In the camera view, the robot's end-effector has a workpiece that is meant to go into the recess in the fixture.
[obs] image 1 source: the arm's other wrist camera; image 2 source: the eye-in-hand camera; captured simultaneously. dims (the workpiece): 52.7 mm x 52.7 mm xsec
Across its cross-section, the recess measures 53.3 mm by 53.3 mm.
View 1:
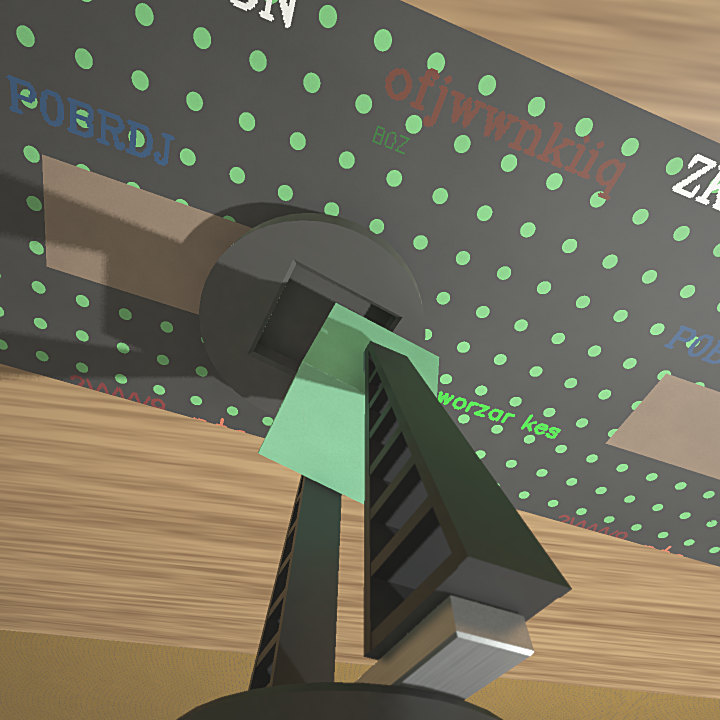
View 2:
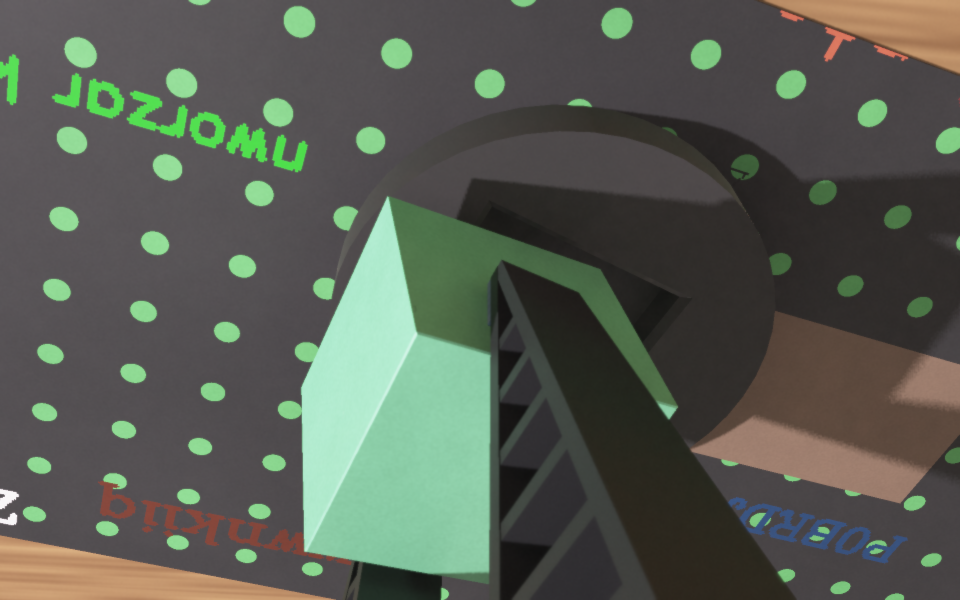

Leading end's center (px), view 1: (363, 371)

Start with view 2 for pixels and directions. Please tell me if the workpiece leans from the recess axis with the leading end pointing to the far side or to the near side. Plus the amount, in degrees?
0°
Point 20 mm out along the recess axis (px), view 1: (317, 357)
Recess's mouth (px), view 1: (322, 336)
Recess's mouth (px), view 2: (532, 337)
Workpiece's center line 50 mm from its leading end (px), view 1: (339, 441)
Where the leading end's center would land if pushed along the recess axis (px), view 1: (363, 358)
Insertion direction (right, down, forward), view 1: [0.04, -0.51, 0.86]

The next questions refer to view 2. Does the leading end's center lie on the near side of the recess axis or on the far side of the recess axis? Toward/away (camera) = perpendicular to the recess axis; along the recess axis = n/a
Near side

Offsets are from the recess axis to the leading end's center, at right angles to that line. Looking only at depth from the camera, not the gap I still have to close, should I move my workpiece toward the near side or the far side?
Toward the far side.
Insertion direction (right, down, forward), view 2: [-0.03, -0.56, 0.83]

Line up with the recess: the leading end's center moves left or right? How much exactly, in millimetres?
Right, 20 mm

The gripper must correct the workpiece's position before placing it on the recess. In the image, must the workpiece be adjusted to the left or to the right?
To the right

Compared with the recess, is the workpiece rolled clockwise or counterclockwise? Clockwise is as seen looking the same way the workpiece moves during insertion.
Counterclockwise

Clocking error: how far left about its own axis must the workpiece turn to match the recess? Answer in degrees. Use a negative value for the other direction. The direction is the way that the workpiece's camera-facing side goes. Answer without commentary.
-3

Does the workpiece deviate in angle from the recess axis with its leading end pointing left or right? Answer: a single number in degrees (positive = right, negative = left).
-9
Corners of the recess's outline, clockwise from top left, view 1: (295, 264), (396, 318), (344, 396), (252, 353)
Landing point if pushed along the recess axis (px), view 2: (449, 298)
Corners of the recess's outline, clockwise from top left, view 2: (492, 210), (681, 301), (565, 443), (390, 372)
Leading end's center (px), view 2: (449, 327)
